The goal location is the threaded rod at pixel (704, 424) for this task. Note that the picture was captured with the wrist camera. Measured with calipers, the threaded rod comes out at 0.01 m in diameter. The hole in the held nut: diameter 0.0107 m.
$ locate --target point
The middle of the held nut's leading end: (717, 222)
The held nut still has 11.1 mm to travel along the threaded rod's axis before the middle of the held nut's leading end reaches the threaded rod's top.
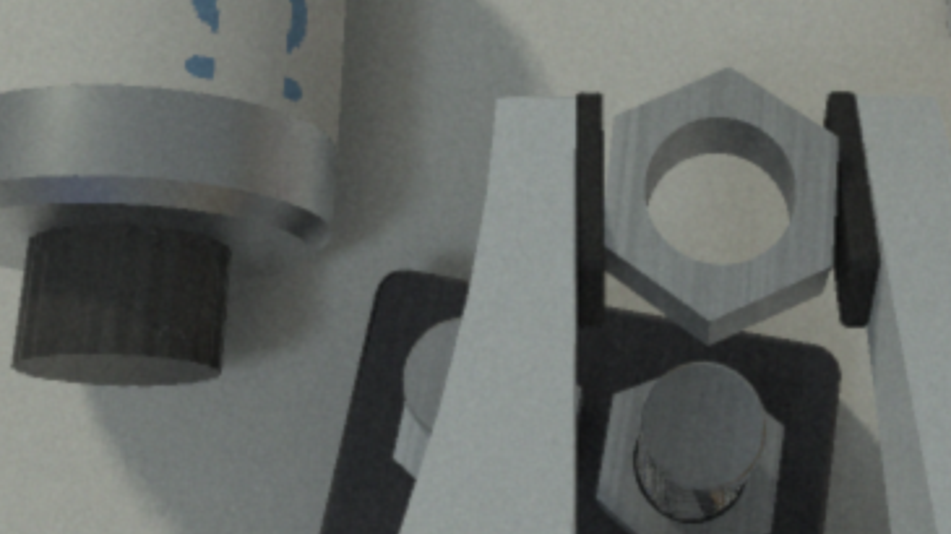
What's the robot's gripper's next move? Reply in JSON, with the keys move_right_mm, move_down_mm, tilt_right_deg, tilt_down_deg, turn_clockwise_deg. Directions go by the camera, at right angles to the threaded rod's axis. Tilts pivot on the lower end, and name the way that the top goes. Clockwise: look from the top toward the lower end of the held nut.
{"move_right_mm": -1.0, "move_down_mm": 13.2, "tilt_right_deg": 2, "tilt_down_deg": 2, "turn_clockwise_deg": 0}
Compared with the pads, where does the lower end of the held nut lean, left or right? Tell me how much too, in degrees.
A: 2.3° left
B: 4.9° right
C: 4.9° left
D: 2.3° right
D
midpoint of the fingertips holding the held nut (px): (712, 123)
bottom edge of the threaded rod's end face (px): (706, 489)
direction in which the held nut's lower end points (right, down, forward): [0.07, 0.45, 0.89]
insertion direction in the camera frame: [0.04, 0.42, 0.90]
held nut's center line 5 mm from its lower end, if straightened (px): (721, 205)
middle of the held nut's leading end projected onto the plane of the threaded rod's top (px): (710, 254)
